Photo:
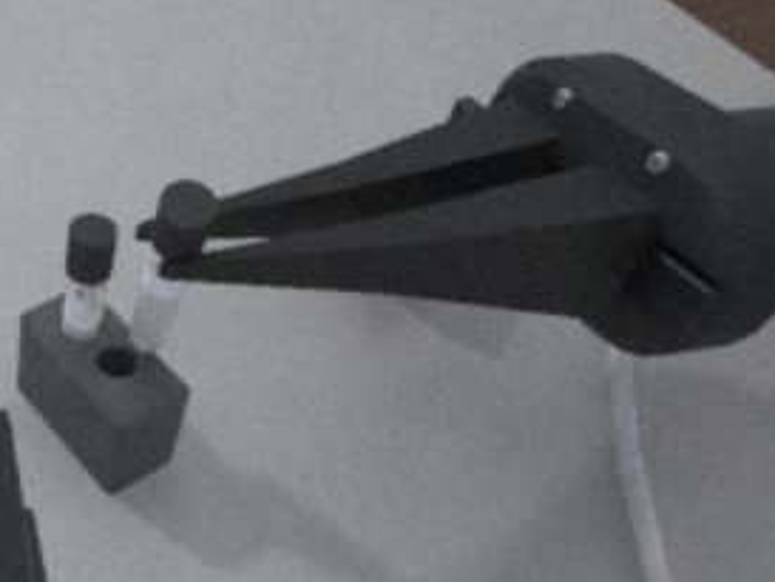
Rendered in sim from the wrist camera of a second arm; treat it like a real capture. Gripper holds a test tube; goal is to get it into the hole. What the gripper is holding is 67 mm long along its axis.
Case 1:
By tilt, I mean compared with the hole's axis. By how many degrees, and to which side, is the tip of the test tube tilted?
2.3° to the left
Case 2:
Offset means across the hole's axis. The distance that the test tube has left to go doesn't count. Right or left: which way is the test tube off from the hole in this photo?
It's off to the right.
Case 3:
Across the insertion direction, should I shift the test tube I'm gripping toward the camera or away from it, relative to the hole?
I should shift it toward the camera.
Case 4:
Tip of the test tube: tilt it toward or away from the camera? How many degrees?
Toward, 14.4°
